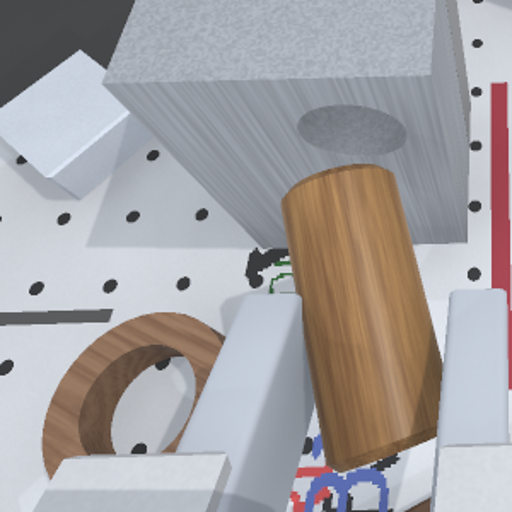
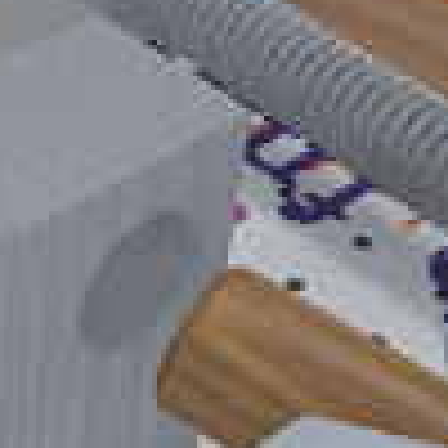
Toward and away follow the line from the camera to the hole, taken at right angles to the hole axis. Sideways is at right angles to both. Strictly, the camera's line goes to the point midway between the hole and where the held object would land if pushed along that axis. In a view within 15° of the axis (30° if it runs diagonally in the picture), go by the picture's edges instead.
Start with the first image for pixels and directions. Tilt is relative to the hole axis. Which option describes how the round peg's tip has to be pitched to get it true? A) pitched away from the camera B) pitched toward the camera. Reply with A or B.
A

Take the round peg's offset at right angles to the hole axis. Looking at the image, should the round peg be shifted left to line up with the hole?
No

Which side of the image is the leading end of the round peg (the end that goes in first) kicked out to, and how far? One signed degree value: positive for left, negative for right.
19°
